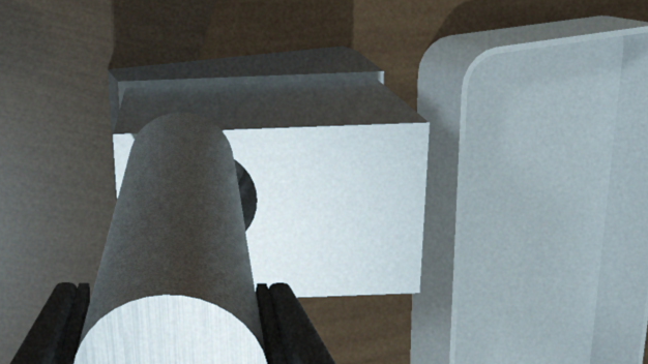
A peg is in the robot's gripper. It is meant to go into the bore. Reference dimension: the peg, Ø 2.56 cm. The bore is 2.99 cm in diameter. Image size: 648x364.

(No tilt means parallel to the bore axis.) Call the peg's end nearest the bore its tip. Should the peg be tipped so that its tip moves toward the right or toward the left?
Its tip should move toward the left.
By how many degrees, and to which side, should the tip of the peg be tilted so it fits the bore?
2° to the left
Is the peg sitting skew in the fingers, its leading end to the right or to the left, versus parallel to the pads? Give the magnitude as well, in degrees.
2° right
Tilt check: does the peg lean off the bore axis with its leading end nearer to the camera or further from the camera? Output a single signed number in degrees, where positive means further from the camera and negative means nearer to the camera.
0
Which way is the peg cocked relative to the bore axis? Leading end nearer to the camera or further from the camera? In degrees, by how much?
0°
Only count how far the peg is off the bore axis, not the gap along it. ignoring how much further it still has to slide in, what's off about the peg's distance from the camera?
it's too close
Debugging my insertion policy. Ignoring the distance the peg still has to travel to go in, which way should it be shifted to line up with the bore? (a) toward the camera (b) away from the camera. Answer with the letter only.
b
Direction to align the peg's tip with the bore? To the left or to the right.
right
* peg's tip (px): (181, 162)
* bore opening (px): (201, 202)
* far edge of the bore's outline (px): (205, 252)
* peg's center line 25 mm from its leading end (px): (179, 204)
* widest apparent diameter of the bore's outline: 111 px
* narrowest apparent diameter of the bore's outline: 102 px
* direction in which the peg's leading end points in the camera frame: [0.03, -0.26, 0.97]
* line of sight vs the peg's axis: 20°
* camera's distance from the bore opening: 19.0 cm
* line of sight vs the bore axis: 24°
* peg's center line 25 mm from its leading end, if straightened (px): (182, 204)
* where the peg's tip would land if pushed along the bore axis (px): (180, 143)
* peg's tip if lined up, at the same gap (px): (204, 225)
